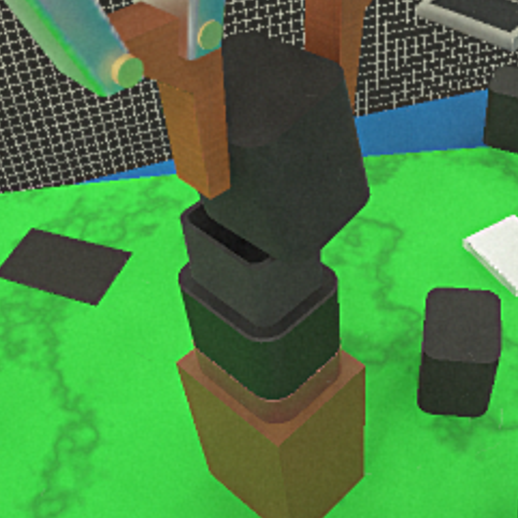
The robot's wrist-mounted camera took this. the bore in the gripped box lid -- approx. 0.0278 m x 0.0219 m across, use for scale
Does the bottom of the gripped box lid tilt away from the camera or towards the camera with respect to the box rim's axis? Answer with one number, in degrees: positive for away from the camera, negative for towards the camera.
+4
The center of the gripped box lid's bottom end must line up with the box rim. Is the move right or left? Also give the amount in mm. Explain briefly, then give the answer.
Bottom at (286, 200), box rim at (248, 219)
Gap along the axis ≈ 5.1 mm
Pushed straight on, it lands at (287, 217)
Its miss has a component of 39.3 px right
Scale that way ≈ 4.57 px/mm
Offset = 39.3 / 4.57 = 8.6 mm
Answer: 8.6 mm left
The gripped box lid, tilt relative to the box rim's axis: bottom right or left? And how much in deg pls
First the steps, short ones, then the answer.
Bottom at (286, 200)
30 mm back along its center line: (250, 93)
If it were straight, that would be at (275, 81)
The difference has a component of 26.6 px left
At about 5.3 px/mm, that's 26.6 / 5.3 = 5.0 mm
Its upper end leans asin(5.0 / 30) = 10° that way, so its bottom points right
Answer: 10 degrees right
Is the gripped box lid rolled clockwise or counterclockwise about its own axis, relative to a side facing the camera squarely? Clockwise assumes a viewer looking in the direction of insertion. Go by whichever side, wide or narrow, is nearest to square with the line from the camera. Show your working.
Across its bottom, its midline runs from (244, 239) to (325, 163)
Square to the camera, that would run from (229, 219) to (343, 181)
So it's rolled about 33° counterclockwise
Answer: Counterclockwise
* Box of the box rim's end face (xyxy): [174, 171, 325, 274]
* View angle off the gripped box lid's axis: 45 degrees
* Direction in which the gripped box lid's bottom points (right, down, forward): [0.20, 0.63, 0.75]
